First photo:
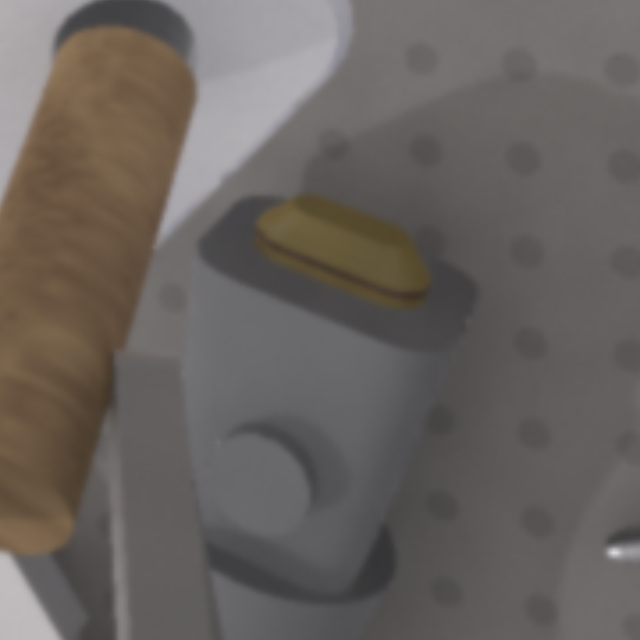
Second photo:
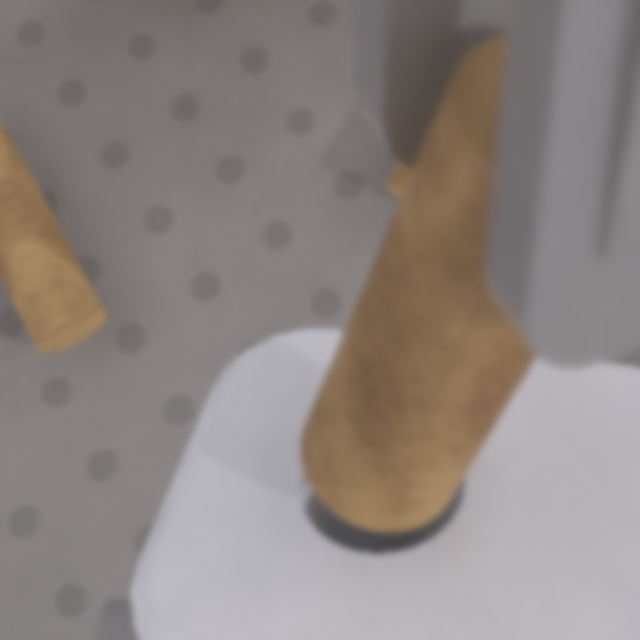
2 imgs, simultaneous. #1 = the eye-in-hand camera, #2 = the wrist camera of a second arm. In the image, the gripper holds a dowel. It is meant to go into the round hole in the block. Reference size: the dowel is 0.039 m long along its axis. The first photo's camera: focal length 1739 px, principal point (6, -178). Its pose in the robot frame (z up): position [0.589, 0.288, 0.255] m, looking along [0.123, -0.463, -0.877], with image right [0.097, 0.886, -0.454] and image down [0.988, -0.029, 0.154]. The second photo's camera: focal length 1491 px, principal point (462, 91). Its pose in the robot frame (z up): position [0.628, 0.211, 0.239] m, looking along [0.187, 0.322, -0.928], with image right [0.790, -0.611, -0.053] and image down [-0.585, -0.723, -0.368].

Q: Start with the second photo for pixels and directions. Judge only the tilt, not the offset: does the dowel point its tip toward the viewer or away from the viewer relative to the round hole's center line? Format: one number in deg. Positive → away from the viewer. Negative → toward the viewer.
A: 12

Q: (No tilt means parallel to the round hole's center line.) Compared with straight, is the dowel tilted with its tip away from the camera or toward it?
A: It's tilted with its tip away from the camera.

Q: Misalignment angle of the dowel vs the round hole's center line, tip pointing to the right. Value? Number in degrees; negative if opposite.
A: -17

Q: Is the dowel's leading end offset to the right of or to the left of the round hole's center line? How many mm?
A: 0.0 mm
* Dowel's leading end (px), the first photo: (125, 80)
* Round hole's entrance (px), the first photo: (123, 56)
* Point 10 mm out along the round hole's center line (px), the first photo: (131, 128)
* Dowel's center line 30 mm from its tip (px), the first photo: (22, 389)
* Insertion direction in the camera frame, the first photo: [0.00, -0.45, 0.89]
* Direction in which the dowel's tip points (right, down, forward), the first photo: [0.29, -0.60, 0.74]
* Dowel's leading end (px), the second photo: (380, 454)
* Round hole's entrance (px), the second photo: (383, 484)
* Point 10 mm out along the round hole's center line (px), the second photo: (375, 392)
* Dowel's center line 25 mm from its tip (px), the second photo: (482, 257)
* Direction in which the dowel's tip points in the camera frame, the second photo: [-0.29, 0.65, 0.70]
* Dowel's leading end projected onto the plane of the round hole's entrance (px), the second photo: (383, 484)
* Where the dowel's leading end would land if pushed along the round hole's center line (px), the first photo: (123, 56)

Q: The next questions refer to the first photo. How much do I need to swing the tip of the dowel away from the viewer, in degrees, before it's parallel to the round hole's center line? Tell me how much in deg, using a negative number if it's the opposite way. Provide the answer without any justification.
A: 10
